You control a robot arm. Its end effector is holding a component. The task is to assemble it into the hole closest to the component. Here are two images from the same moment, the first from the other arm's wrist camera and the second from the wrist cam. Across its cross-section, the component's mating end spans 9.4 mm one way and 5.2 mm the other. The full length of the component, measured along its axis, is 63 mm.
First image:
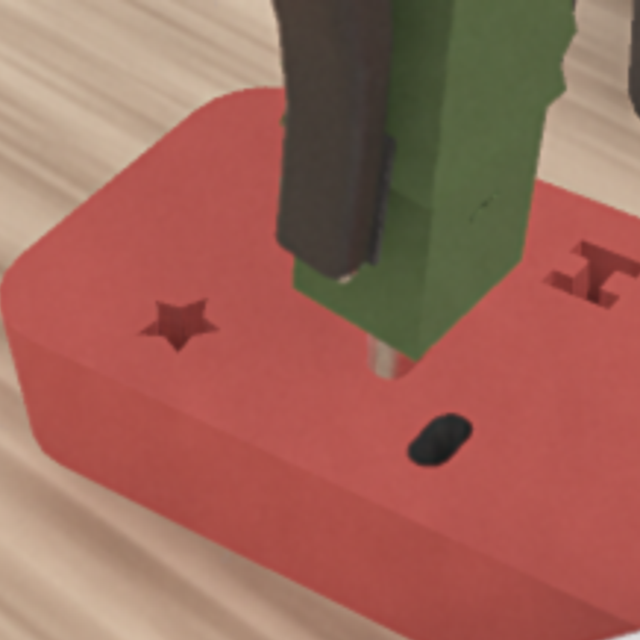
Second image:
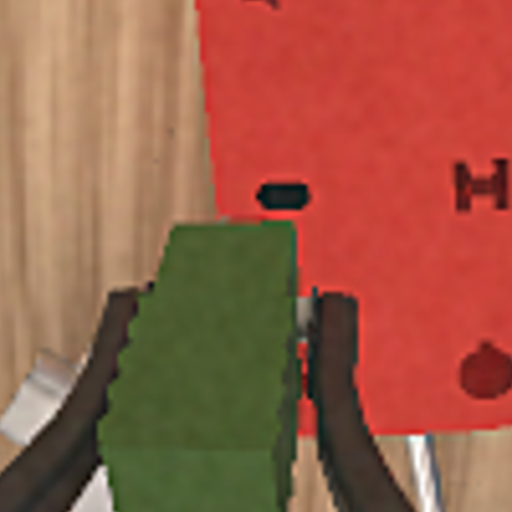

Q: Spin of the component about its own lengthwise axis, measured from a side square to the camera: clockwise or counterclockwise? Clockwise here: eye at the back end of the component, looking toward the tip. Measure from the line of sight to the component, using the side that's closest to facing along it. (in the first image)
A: clockwise
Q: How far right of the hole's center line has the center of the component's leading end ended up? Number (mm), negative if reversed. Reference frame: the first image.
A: -4.0
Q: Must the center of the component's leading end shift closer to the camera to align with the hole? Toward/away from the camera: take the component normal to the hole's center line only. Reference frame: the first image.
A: no
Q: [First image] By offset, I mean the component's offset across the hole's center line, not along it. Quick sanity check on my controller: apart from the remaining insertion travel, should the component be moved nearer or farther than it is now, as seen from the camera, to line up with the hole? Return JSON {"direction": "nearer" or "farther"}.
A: {"direction": "farther"}
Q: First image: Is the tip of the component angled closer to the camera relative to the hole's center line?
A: no
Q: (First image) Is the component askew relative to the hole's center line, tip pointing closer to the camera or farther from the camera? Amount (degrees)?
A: farther, 5°
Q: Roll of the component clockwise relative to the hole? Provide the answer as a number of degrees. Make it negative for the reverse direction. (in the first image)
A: 2
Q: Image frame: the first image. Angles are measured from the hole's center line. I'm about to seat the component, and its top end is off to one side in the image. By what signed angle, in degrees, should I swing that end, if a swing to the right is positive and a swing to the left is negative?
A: -6°
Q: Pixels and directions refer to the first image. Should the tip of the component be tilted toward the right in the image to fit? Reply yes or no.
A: yes
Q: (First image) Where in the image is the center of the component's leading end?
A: (400, 352)
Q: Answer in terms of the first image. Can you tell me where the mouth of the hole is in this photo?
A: (440, 440)
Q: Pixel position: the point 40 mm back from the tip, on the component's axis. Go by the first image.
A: (432, 40)
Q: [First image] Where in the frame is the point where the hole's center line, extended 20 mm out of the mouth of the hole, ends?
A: (435, 305)
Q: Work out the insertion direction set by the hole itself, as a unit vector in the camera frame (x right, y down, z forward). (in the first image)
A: [0.03, 0.60, 0.80]
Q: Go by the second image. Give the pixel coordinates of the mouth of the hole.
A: (283, 196)
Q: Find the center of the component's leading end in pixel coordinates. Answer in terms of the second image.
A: (245, 226)
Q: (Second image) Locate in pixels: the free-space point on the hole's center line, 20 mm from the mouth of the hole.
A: (273, 243)
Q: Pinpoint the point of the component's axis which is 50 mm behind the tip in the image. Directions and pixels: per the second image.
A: (205, 427)
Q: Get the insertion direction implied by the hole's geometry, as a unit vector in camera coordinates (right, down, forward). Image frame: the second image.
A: [0.00, -0.24, 0.97]
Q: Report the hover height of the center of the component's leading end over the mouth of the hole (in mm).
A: 16.3 mm
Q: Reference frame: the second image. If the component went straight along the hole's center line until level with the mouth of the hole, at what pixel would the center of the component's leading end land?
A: (255, 189)
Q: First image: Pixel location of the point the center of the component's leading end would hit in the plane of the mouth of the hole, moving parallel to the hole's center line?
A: (406, 460)
